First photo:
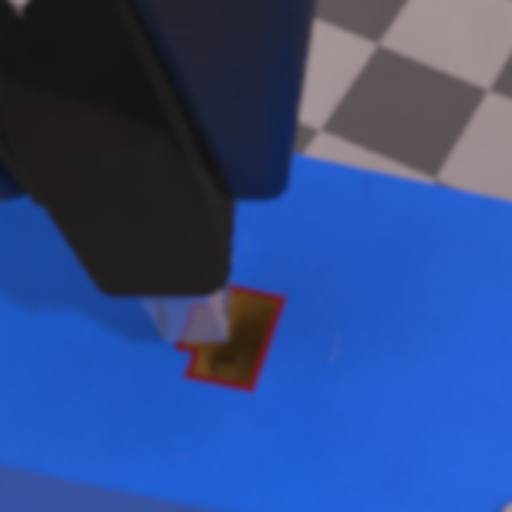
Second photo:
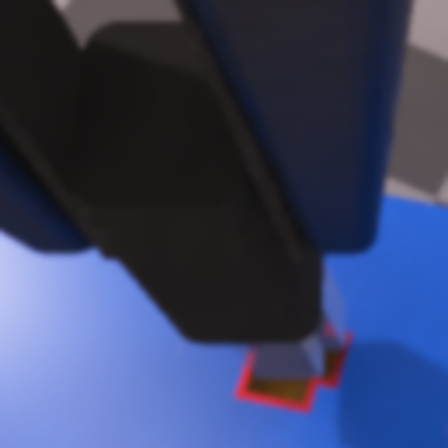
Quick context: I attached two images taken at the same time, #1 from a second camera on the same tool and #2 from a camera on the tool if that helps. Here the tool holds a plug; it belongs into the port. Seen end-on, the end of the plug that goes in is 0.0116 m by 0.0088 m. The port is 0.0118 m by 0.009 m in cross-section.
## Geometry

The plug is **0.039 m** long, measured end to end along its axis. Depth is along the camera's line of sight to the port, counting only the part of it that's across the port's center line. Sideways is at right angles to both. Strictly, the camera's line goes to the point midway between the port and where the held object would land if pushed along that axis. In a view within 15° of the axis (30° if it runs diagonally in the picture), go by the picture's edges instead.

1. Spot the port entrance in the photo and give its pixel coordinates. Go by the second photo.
(288, 349)

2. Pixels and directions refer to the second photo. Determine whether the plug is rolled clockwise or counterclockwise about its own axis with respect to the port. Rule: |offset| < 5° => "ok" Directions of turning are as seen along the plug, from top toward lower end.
Counterclockwise

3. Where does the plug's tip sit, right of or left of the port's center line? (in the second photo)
Right

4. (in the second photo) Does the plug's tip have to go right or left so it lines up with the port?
Left

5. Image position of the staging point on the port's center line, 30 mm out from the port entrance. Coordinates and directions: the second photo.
(197, 231)

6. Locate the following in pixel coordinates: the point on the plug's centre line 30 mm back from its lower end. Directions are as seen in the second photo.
(203, 178)

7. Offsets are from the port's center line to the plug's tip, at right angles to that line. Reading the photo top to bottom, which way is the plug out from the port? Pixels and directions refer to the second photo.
Toward the bottom

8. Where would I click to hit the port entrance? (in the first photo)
(236, 336)

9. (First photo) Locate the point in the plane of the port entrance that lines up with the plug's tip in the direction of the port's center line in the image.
(213, 330)

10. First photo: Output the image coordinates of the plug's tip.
(200, 295)

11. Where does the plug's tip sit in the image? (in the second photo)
(293, 328)

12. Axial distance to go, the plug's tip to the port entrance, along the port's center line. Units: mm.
8.4 mm

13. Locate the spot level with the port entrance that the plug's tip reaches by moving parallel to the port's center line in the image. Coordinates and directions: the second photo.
(312, 355)

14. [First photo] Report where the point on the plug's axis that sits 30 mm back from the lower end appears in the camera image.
(126, 135)

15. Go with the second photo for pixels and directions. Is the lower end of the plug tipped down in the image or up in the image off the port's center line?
Down

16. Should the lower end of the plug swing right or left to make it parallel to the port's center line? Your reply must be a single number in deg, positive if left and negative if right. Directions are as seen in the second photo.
-1

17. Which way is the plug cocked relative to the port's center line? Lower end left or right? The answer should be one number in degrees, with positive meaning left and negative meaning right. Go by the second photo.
+1

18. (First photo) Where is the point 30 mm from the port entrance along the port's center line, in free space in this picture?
(185, 188)
